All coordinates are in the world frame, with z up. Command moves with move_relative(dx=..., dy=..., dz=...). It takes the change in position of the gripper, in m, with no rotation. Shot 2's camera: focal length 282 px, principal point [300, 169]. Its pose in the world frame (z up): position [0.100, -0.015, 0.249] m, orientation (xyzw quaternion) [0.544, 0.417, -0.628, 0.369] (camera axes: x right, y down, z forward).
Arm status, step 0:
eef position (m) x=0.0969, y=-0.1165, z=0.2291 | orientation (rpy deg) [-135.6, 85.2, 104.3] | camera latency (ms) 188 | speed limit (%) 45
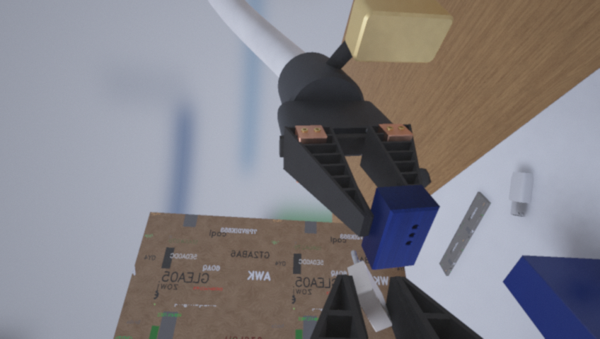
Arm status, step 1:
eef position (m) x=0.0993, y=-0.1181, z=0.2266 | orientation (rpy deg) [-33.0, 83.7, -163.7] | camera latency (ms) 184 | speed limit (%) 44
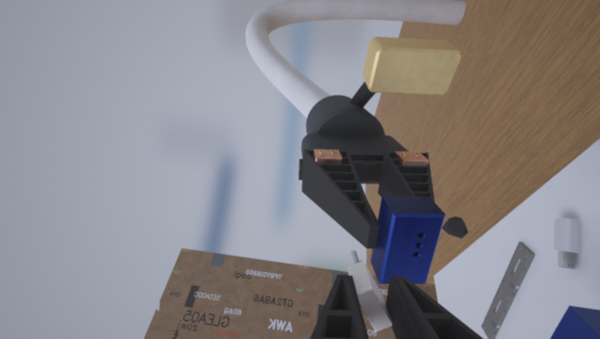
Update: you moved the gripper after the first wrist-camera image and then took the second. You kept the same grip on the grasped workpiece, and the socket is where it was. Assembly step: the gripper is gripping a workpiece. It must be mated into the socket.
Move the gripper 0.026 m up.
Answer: move_relative(dx=0.0000, dy=0.0000, dz=0.0260)

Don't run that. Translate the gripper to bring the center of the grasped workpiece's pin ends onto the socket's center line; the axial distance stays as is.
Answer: move_relative(dx=-0.0035, dy=-0.0020, dz=-0.0282)

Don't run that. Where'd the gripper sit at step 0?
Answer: x=0.0969, y=-0.1165, z=0.2291

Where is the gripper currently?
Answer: x=0.0993, y=-0.1181, z=0.2266
